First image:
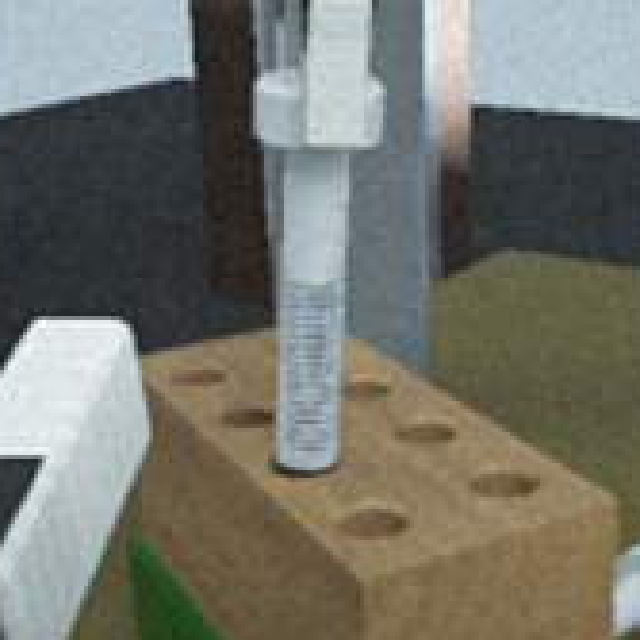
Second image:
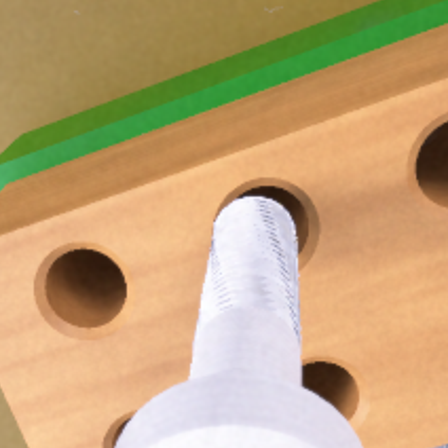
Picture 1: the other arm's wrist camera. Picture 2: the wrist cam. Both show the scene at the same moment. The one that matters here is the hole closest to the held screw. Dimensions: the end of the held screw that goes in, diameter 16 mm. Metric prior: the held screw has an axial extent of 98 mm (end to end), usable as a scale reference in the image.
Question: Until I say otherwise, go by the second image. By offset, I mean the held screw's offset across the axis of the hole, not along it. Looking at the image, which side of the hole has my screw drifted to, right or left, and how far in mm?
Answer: Left, 2 mm

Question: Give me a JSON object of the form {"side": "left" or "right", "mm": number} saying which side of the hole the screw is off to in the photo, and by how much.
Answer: {"side": "left", "mm": 2}

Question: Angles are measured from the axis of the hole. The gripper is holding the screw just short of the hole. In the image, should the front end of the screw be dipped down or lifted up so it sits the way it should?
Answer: down

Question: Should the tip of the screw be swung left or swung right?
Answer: It should be swung left.
